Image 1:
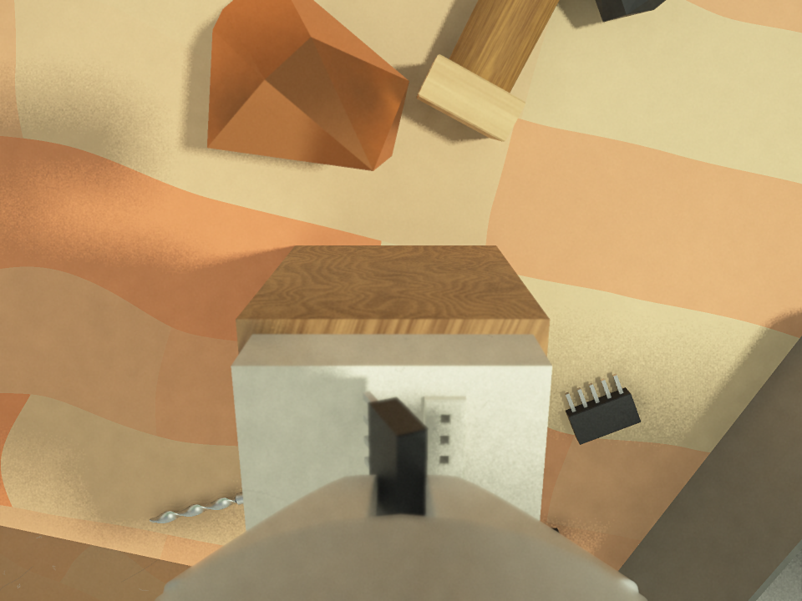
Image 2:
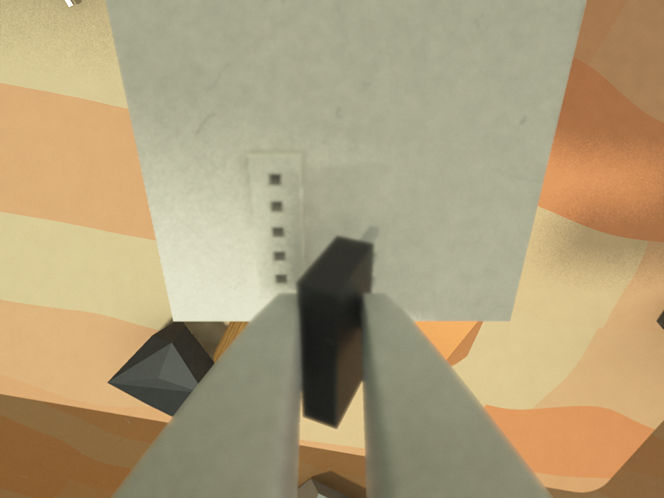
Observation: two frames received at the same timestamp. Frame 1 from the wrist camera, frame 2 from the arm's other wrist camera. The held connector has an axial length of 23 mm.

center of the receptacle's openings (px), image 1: (444, 460)
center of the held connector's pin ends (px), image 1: (367, 438)
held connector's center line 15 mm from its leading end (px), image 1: (395, 475)
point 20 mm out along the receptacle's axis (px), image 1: (451, 517)
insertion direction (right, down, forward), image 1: [0.00, -0.30, 0.96]
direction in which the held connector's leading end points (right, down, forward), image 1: [-0.40, -0.27, 0.88]
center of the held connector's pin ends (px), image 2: (371, 279)
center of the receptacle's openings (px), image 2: (278, 233)
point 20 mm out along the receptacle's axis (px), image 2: (265, 301)
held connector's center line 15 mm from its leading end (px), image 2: (339, 329)
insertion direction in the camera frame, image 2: [0.00, -0.52, 0.85]
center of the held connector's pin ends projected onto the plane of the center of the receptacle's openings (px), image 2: (370, 268)
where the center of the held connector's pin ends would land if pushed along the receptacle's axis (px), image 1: (368, 430)

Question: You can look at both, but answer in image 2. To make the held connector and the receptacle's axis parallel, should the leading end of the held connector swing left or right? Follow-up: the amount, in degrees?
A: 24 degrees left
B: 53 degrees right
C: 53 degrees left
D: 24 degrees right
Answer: A

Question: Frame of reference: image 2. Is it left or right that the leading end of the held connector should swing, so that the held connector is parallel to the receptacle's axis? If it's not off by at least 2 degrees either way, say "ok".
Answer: left

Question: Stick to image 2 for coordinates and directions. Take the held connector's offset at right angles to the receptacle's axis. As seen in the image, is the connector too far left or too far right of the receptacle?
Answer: Too far right

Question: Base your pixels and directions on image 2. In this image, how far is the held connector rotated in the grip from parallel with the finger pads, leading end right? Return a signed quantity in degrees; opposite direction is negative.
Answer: 24

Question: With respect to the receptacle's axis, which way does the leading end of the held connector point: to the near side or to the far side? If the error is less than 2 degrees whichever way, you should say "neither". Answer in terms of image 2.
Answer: neither

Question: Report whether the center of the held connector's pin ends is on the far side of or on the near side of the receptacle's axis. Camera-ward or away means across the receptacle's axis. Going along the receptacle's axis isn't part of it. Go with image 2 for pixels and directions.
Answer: far side

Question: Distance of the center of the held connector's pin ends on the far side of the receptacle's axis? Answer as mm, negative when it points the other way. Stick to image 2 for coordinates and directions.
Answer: 7.1
